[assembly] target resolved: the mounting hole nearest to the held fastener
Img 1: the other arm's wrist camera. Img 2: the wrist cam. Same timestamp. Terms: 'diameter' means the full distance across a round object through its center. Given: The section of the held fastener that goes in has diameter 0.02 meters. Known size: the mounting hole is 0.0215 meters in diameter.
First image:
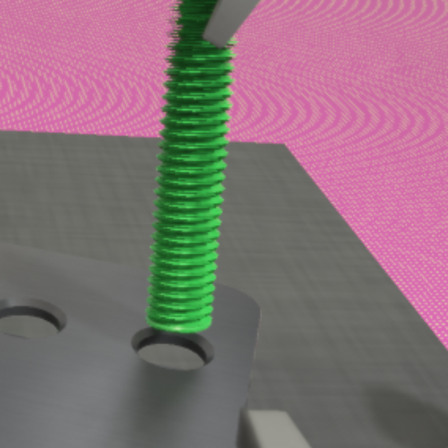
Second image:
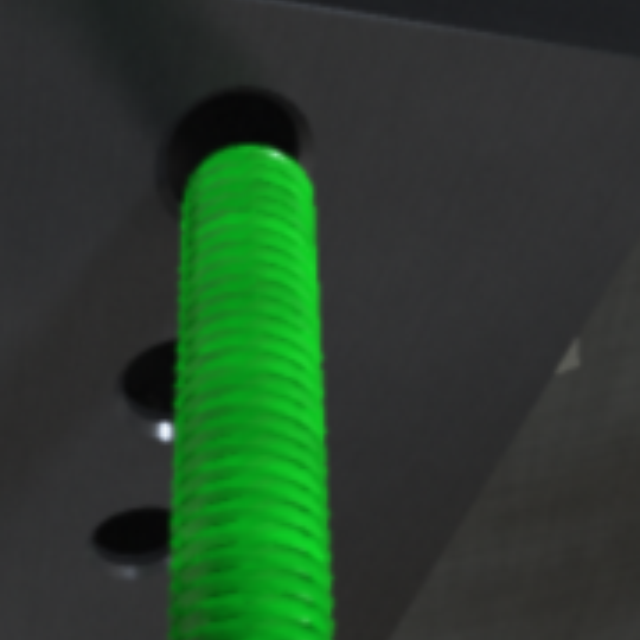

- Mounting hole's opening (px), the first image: (172, 347)
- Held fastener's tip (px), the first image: (177, 323)
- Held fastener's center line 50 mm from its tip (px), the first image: (192, 150)
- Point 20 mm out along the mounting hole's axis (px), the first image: (183, 288)
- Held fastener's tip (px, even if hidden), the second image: (248, 200)
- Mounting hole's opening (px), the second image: (235, 167)
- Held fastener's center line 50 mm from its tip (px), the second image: (249, 465)
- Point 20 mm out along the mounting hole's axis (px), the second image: (262, 250)
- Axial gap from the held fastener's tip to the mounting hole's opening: 8.5 mm
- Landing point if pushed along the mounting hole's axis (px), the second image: (237, 166)
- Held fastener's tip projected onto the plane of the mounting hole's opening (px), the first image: (173, 347)

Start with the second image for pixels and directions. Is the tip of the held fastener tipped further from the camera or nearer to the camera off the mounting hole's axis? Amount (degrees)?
0.0°

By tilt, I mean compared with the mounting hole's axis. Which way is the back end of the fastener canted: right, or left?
It's canted left.

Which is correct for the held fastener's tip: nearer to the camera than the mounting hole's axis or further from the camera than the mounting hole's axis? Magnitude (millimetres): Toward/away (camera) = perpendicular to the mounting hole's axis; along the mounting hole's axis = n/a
0.0 mm
